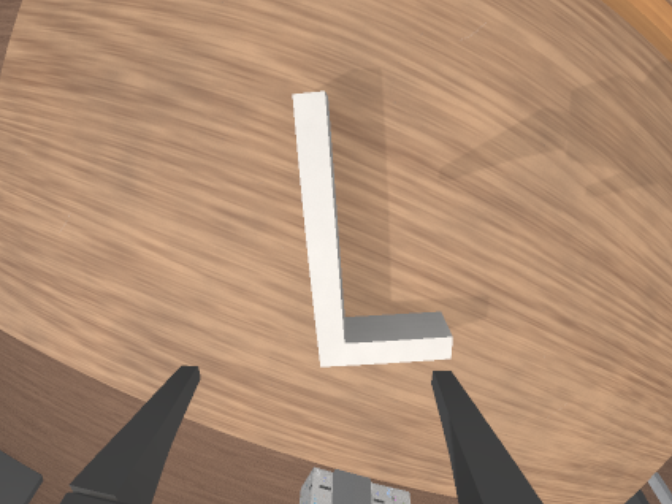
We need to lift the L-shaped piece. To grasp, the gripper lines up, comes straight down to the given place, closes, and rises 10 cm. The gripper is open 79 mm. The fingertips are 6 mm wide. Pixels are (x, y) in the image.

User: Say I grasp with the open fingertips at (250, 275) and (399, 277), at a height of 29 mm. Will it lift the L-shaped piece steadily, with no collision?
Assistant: Yes.
